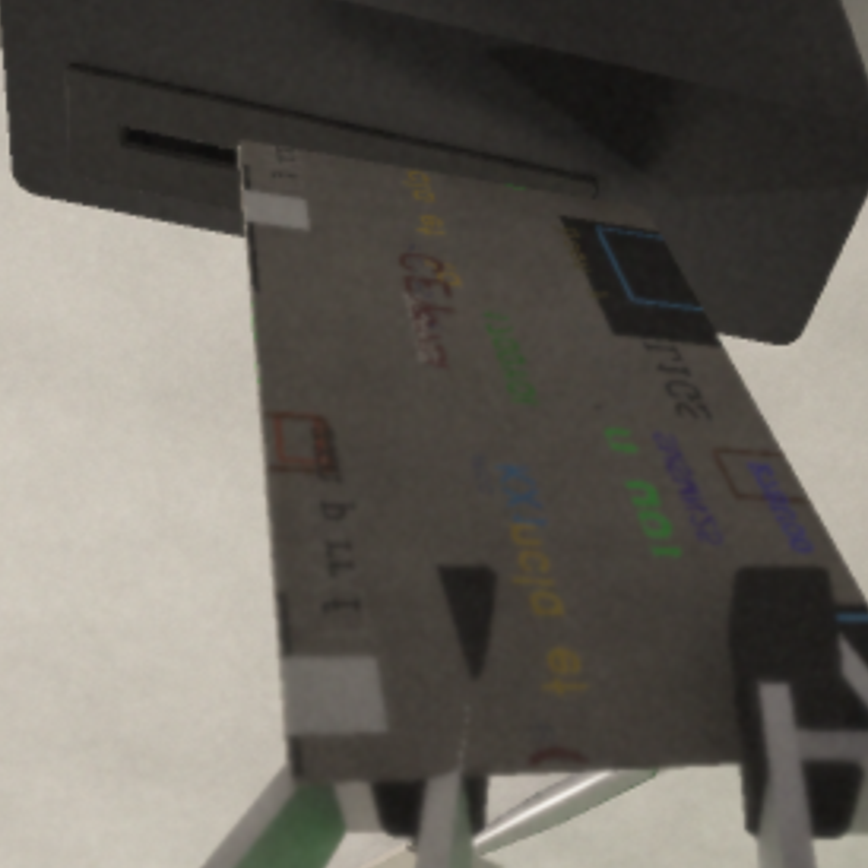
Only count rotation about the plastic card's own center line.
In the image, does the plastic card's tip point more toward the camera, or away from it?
Away

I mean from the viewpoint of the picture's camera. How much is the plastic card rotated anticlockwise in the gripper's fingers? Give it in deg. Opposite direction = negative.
-20
